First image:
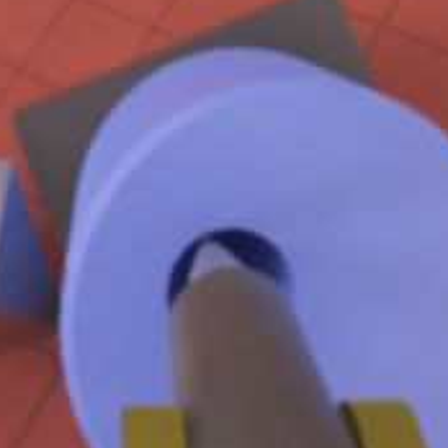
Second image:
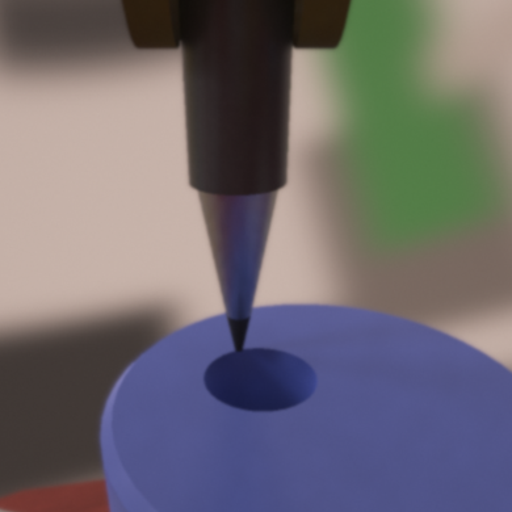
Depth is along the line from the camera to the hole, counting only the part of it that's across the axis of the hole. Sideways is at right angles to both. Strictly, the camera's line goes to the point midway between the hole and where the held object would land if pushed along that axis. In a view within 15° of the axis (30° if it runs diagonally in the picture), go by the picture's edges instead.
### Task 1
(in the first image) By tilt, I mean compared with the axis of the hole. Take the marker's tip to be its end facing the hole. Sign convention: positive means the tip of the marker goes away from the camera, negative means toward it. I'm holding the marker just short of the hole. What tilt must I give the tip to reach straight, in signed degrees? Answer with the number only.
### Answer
3
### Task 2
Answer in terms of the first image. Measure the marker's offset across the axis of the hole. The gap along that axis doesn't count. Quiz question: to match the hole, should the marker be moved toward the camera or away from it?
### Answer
Away from it
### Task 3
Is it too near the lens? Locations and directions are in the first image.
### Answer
Yes
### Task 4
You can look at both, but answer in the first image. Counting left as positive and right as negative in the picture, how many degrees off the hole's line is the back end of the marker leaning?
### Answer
2°
